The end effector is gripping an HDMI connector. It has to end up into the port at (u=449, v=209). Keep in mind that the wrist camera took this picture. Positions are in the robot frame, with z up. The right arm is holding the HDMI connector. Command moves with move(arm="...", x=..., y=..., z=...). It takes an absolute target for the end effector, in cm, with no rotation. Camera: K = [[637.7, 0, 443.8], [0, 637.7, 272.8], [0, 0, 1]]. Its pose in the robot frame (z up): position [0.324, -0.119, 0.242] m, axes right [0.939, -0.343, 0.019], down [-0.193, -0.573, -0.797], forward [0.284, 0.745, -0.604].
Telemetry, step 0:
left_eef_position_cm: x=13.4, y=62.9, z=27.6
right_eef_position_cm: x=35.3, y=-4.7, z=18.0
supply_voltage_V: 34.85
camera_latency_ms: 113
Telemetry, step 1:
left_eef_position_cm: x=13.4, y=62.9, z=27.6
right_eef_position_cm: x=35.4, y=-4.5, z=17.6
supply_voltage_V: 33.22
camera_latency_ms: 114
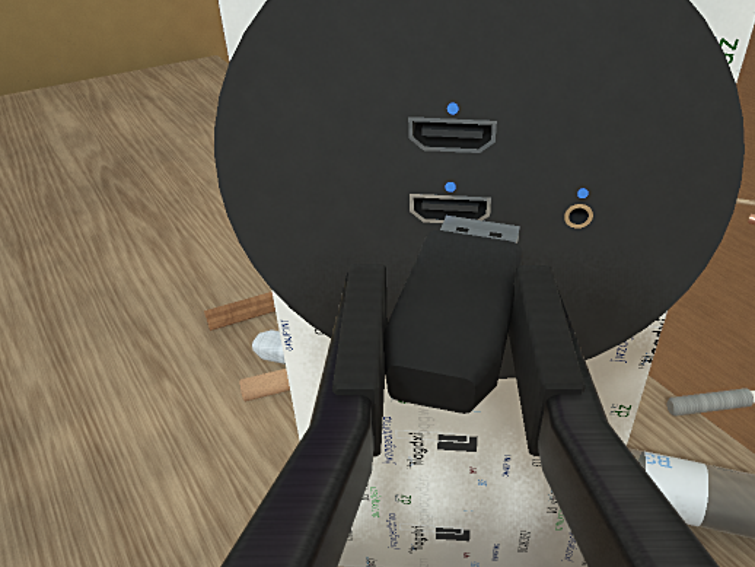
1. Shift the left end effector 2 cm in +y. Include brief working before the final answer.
Now at x=13.4, y=62.9, z=27.6
Move by x=0.0, y=2.0, z=0.0
x: 13.4 + 0.0 = 13.4
y: 62.9 + 2.0 = 64.9
z: 27.6 + 0.0 = 27.6
Final answer: move(arm="left", x=13.4, y=64.9, z=27.6)

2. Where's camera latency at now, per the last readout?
114 ms

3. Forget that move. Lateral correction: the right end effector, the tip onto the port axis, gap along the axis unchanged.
move(arm="right", x=34.8, y=-4.2, z=17.6)

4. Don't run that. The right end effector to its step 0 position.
move(arm="right", x=35.3, y=-4.7, z=18.0)
